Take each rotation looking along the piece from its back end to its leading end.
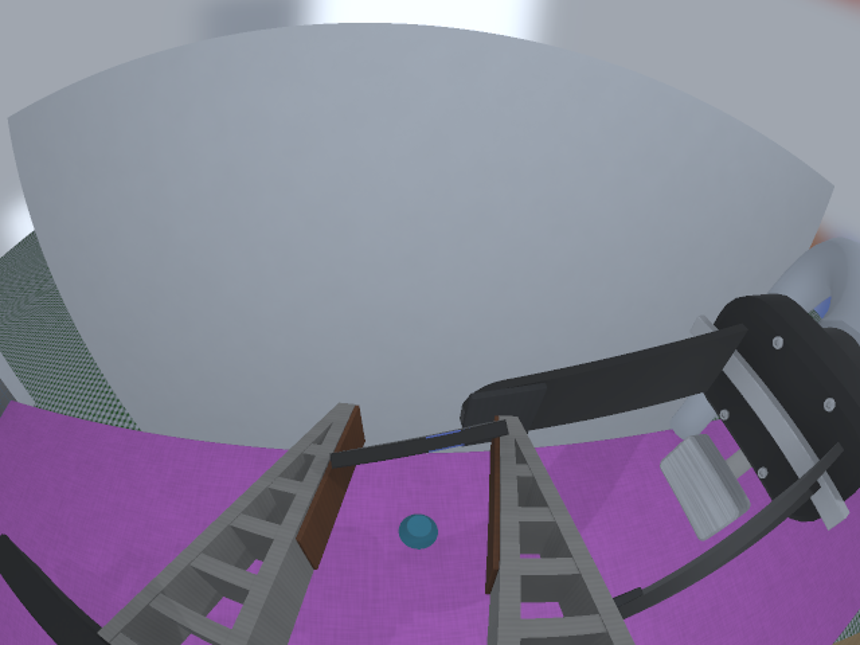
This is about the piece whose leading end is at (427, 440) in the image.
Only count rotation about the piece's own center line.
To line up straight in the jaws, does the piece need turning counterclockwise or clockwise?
Clockwise
